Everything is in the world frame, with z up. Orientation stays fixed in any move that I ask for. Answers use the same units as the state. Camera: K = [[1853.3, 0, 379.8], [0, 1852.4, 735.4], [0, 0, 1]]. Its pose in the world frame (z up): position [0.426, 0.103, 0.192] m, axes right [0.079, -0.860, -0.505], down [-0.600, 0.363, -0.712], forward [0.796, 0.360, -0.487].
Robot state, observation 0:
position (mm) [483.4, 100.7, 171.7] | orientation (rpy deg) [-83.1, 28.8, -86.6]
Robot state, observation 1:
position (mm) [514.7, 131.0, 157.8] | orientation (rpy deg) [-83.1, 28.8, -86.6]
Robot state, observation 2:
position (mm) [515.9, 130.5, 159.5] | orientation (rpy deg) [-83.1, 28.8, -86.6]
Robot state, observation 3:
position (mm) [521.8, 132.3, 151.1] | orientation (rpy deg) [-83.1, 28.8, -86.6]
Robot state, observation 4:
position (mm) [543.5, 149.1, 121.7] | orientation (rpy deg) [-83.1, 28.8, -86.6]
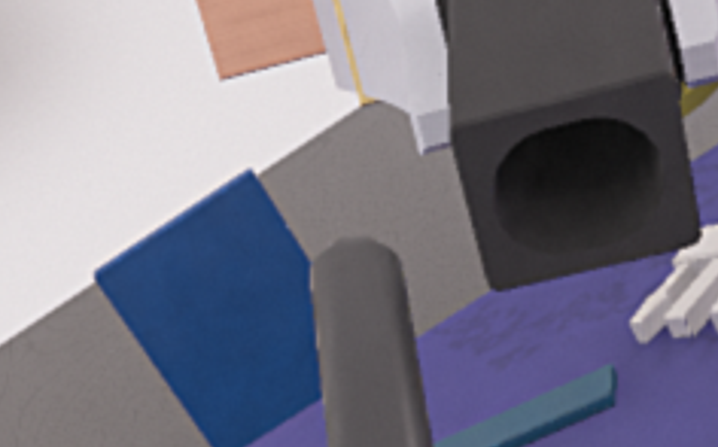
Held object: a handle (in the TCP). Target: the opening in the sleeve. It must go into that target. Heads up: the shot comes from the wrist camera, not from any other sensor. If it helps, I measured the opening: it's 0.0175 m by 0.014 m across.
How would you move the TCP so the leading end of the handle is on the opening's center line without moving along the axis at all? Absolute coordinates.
[544.2, 126.6, 115.3]
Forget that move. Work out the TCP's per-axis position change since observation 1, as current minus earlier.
[28.8, 18.1, -36.1]
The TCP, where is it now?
[543.5, 149.1, 121.7]
